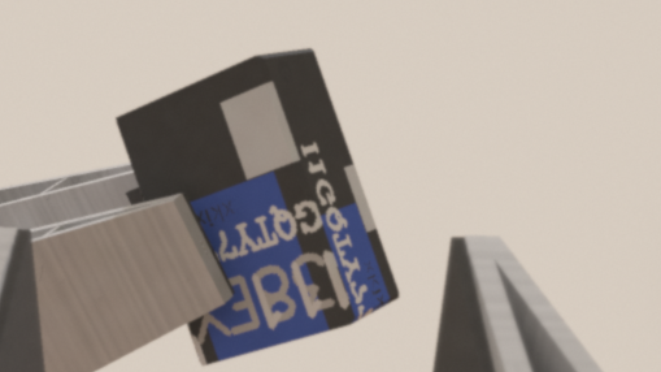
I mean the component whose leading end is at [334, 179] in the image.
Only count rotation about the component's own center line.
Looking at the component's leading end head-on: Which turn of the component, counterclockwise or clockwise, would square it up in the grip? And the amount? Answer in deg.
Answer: 12 degrees counterclockwise

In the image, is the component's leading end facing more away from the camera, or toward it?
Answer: toward
